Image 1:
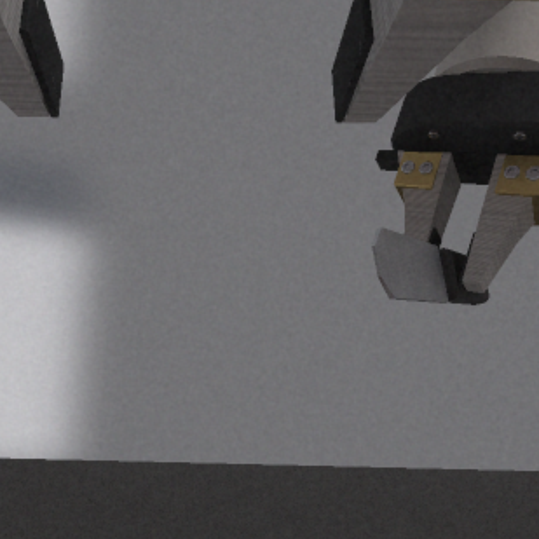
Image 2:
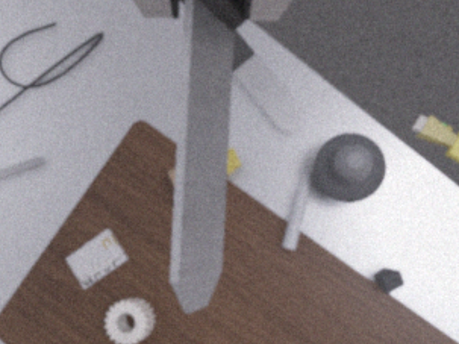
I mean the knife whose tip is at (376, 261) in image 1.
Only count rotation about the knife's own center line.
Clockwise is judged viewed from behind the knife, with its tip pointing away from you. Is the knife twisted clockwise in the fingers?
yes
